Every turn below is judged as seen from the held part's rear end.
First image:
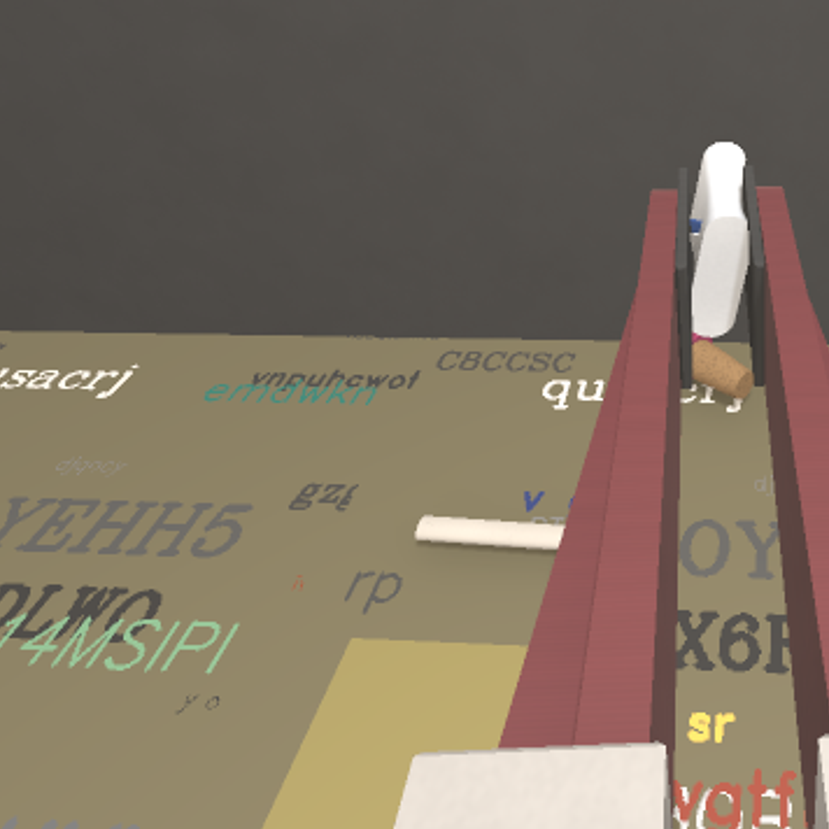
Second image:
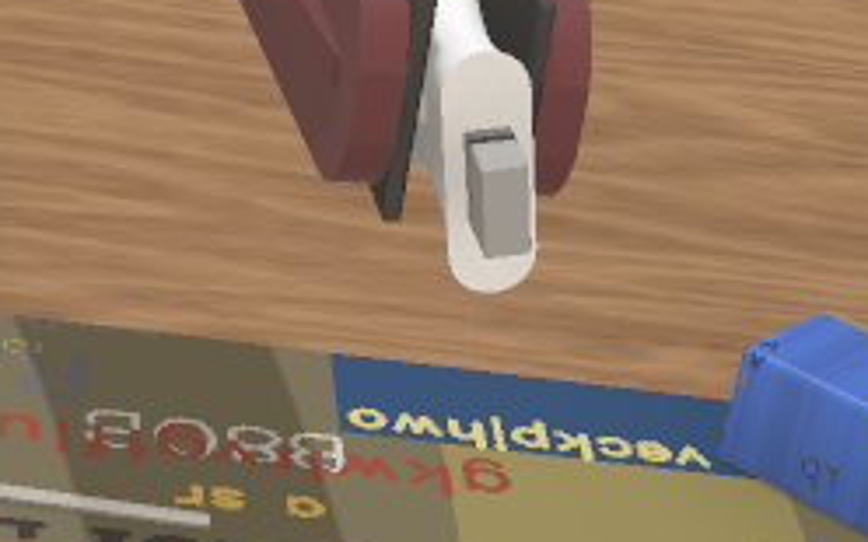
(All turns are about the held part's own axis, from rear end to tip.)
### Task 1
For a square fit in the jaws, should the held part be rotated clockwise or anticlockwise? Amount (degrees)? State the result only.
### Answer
anticlockwise, 12.1°
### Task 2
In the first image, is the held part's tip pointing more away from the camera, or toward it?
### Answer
away
